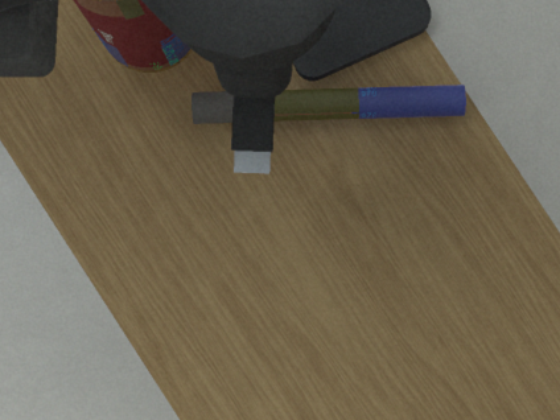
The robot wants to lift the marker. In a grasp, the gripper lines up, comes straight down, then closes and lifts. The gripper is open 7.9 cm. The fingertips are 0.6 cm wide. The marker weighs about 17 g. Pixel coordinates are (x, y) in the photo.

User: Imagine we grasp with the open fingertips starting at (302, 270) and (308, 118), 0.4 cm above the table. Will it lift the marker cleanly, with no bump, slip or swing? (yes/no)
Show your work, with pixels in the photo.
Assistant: Way in: a finger hits the marker at (303, 103).
Answer: no
